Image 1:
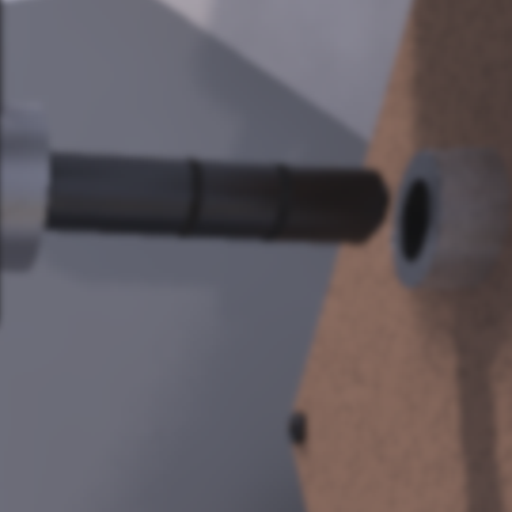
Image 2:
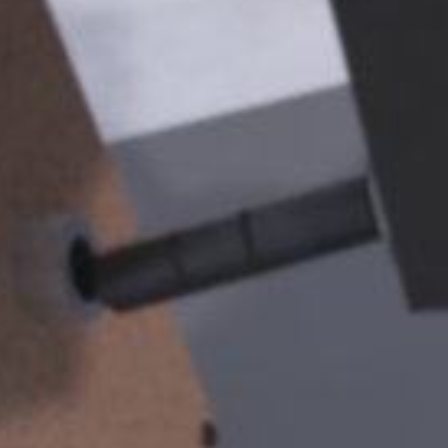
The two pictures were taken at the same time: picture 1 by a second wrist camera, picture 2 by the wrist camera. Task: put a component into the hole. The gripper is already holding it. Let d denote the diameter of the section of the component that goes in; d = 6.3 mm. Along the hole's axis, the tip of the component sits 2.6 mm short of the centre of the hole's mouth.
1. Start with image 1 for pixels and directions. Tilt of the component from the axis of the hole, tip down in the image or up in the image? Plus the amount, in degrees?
4° down
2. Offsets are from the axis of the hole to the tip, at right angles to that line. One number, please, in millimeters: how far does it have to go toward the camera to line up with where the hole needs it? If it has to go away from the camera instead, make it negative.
+2 mm
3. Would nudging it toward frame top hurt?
Yes
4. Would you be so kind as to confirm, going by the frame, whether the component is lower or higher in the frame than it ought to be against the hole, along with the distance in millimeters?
Higher, 1 mm
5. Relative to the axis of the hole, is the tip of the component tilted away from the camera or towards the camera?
away
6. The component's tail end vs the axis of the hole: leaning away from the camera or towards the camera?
towards
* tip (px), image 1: (375, 207)
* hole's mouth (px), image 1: (415, 220)
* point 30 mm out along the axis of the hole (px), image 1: (53, 232)
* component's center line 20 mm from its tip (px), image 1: (148, 196)
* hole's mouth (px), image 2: (84, 270)
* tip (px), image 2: (102, 286)
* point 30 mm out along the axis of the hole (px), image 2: (368, 250)
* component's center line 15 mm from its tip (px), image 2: (238, 247)
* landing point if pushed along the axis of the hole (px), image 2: (79, 288)
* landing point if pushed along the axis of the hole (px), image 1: (406, 206)
